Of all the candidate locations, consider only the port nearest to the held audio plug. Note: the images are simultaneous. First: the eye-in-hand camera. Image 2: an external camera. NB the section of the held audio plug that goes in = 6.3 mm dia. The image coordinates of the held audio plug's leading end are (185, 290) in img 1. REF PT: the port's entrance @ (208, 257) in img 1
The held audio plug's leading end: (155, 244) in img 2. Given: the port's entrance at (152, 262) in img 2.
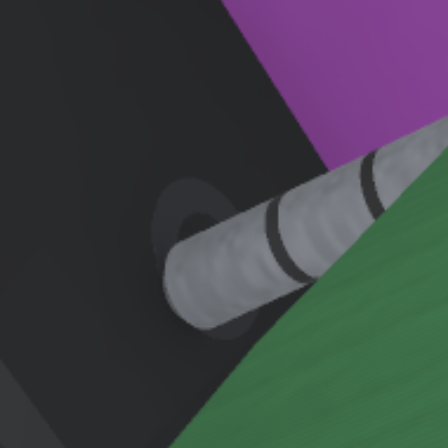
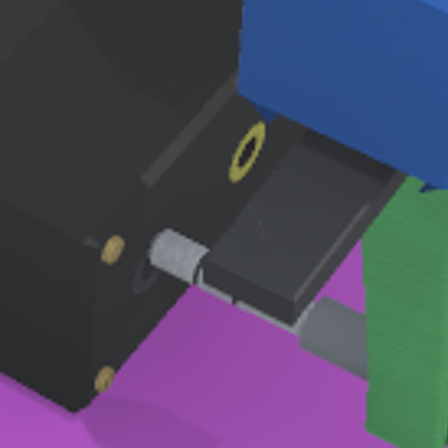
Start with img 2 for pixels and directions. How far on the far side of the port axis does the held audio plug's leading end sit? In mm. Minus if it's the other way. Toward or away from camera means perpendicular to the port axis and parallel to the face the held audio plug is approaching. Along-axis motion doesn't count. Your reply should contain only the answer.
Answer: -3.6
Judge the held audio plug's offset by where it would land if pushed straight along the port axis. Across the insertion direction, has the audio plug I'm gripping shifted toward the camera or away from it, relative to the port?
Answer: It has shifted toward the camera.
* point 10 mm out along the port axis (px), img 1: (329, 204)
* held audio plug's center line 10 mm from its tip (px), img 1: (307, 233)
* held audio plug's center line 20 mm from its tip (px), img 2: (260, 295)
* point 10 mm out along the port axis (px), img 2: (203, 289)
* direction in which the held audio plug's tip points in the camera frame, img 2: [-0.85, -0.43, 0.31]
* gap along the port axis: 0.2 mm
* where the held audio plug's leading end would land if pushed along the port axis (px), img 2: (154, 243)
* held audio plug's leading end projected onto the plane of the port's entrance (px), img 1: (182, 291)
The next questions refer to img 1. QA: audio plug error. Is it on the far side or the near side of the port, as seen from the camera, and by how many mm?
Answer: Near side, 4.4 mm
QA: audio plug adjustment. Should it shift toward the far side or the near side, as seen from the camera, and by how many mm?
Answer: Far side, 4.4 mm
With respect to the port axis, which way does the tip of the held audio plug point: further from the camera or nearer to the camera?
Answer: further
